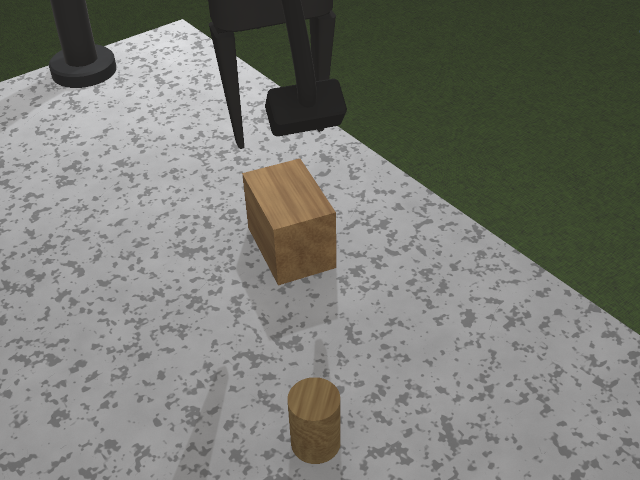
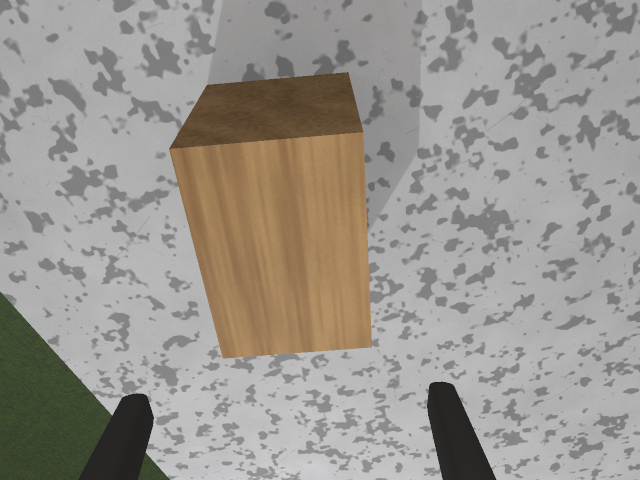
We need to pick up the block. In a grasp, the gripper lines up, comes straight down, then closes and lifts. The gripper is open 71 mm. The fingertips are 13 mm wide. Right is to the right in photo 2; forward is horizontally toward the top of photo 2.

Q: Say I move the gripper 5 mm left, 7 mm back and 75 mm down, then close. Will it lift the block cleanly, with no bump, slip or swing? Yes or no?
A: Yes

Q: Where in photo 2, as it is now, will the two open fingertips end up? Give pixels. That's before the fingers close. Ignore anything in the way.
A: (191, 260) and (375, 253)

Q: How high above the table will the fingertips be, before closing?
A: 68 mm

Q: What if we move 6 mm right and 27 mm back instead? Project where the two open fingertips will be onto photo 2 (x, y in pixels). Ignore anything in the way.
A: (190, 471) and (439, 461)
